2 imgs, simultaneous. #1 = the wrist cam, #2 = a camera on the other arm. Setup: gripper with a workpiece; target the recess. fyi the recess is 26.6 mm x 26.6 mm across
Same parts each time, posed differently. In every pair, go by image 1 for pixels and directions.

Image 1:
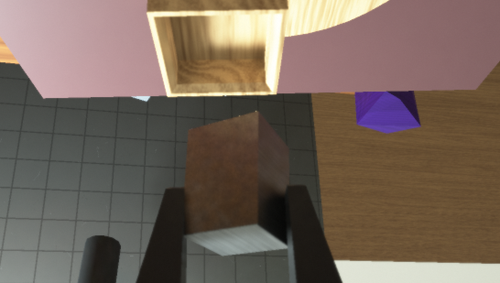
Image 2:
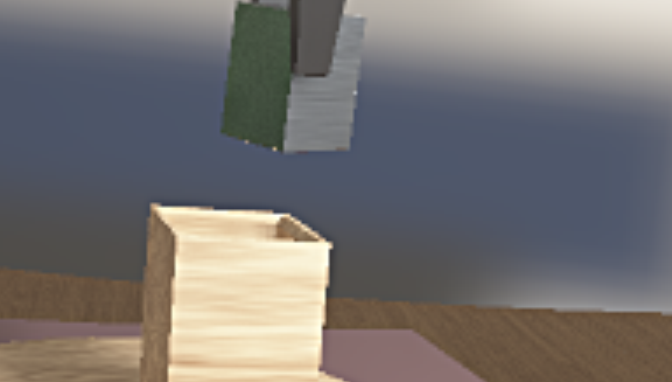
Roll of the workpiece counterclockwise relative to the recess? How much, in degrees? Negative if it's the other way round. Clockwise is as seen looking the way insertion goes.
27.6
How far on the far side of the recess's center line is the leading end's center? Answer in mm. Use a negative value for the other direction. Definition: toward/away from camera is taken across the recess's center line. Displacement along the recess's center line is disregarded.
10.9
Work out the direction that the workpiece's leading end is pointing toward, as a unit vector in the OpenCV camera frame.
[0.02, -0.94, 0.34]

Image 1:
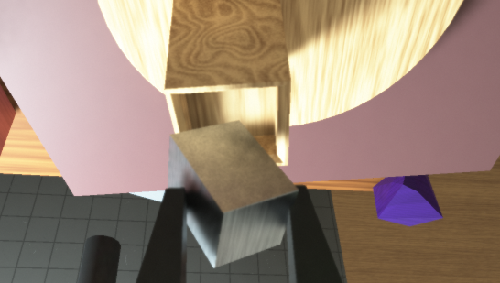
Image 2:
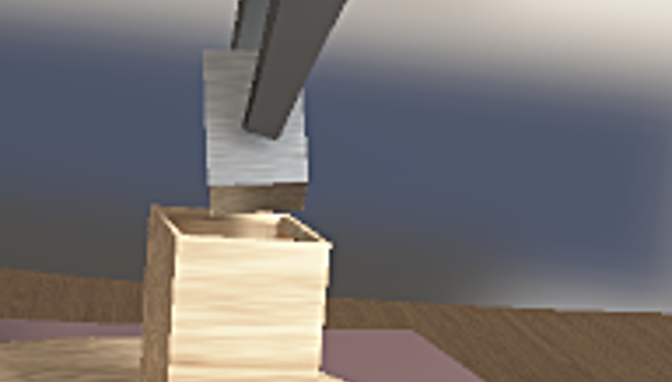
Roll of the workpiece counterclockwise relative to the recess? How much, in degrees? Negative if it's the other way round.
-14.2
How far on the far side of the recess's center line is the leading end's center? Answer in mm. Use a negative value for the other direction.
2.9
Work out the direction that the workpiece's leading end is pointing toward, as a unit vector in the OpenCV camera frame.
[-0.48, -0.69, 0.54]

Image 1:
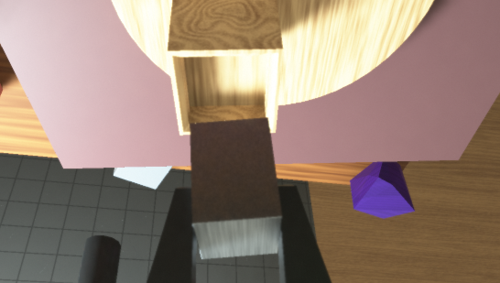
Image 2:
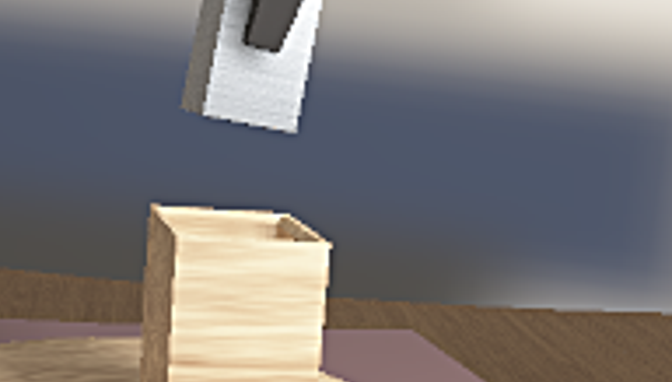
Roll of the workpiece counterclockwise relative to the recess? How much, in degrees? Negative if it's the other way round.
1.9
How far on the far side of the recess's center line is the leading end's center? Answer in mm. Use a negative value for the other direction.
-2.0
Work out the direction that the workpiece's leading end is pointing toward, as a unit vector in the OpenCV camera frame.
[-0.07, -0.88, 0.47]
